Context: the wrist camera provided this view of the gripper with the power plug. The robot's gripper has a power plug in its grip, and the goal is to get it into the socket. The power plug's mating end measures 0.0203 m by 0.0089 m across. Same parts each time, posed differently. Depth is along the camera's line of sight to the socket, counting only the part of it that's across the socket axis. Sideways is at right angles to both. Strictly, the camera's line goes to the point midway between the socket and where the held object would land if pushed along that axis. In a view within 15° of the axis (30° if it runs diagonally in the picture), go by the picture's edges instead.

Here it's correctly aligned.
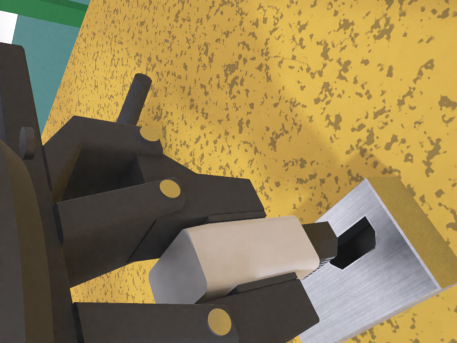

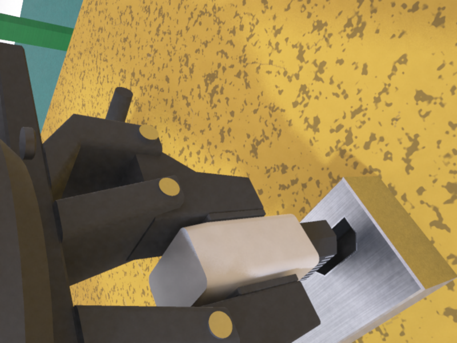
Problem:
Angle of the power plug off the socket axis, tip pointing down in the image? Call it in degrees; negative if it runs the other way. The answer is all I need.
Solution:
0

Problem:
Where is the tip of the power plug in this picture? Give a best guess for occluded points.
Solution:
(313, 253)

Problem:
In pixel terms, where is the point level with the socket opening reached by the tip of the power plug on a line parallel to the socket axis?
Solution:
(331, 249)

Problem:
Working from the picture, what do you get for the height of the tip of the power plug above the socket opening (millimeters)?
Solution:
8

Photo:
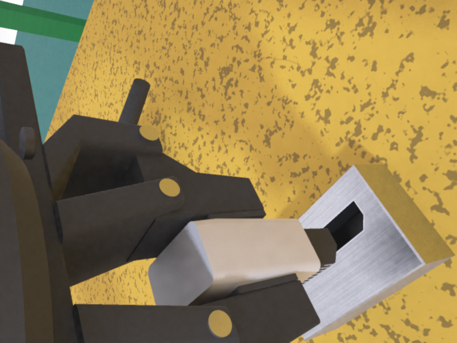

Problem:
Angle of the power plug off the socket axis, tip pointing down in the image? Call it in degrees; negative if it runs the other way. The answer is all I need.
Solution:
4

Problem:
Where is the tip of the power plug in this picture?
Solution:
(311, 260)

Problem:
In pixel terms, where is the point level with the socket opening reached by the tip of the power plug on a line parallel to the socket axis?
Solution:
(354, 250)

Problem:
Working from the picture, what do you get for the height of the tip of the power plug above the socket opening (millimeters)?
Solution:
21

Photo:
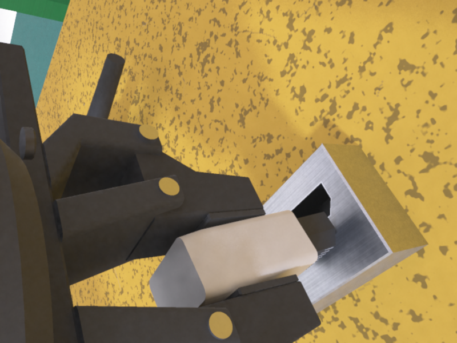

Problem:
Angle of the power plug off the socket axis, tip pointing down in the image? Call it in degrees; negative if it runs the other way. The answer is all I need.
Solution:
-5

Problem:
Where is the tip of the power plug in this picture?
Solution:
(312, 244)

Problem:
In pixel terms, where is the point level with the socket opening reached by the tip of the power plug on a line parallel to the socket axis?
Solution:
(321, 242)

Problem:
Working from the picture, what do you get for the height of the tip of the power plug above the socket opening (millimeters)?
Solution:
4

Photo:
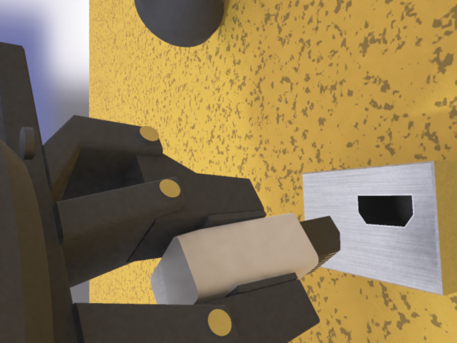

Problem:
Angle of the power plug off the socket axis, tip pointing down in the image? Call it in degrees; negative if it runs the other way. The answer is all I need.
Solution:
-5

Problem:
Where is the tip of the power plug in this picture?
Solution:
(318, 247)

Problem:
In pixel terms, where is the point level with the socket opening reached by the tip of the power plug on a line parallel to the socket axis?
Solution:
(379, 239)

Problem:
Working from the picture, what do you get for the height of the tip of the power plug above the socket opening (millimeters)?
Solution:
25

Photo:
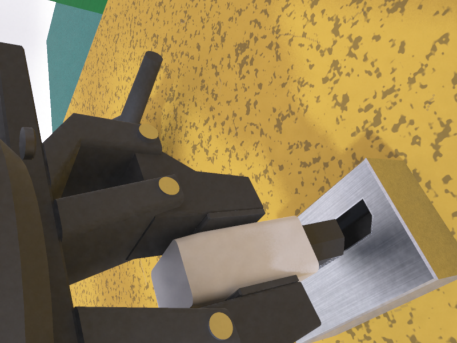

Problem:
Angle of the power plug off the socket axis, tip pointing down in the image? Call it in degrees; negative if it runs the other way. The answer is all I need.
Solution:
-6

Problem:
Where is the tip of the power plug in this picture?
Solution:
(321, 248)

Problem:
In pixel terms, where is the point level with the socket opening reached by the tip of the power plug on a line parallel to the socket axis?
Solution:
(344, 246)

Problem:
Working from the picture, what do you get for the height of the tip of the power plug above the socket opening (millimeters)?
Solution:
10

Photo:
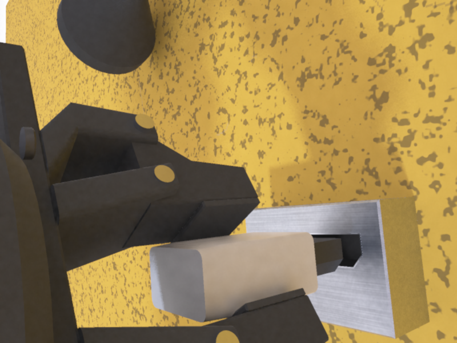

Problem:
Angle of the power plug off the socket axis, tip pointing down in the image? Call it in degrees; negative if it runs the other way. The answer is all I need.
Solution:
0

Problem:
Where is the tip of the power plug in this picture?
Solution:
(313, 253)

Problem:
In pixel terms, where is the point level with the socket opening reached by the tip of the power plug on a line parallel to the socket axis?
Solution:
(331, 249)

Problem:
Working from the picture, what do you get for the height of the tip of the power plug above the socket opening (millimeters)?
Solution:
8

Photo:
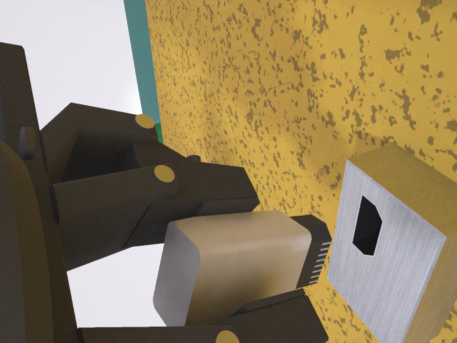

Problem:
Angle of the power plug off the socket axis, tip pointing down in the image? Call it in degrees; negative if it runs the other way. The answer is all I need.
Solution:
8

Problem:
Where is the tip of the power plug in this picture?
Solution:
(313, 253)

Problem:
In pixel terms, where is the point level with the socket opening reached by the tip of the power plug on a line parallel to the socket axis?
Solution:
(367, 229)

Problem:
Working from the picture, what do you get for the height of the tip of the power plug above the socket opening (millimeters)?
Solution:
20
